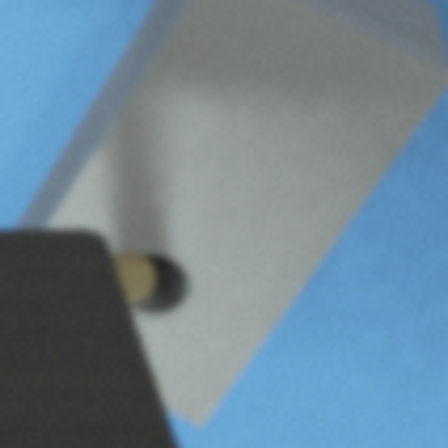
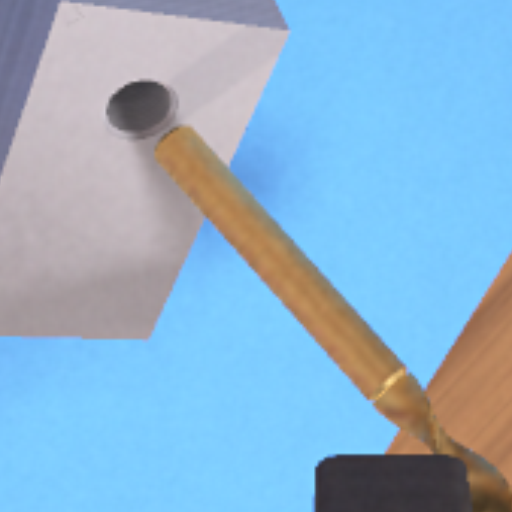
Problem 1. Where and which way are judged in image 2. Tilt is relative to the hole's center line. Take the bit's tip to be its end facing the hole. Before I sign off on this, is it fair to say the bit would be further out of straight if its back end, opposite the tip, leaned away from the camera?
Yes

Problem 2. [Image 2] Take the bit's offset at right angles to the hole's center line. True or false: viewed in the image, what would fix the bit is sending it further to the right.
False

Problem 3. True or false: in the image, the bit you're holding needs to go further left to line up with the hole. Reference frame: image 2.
True

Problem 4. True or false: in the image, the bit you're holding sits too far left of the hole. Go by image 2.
False

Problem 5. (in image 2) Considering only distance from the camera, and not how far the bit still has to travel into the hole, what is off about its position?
It is too far from the camera

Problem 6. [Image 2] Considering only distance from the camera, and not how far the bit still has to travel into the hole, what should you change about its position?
Move it closer to the camera

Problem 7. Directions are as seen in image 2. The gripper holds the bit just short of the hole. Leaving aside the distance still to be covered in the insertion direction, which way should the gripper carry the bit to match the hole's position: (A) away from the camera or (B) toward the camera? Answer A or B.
B

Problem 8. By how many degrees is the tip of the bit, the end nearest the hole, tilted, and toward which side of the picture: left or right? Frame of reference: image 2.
19° to the left
